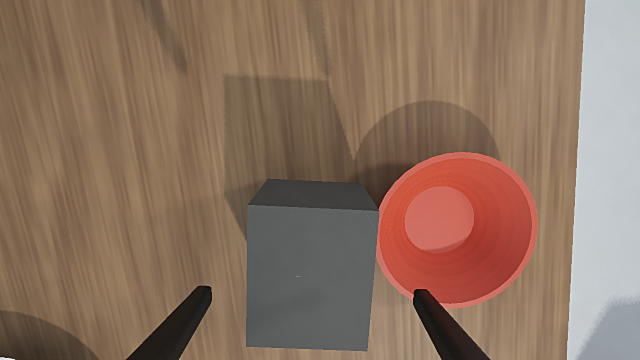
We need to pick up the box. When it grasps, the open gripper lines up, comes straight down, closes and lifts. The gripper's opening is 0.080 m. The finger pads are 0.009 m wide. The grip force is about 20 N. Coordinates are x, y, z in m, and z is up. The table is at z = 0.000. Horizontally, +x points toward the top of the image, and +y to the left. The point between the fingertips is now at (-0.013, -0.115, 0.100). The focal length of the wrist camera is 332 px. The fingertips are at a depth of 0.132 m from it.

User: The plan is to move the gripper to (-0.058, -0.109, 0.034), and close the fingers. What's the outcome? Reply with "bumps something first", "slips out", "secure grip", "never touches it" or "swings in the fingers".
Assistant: secure grip

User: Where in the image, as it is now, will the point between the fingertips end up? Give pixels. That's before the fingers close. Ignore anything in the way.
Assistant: (304, 306)

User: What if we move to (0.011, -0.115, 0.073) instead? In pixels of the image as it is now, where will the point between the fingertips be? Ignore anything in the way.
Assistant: (313, 218)

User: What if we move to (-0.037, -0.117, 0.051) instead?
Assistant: (318, 289)
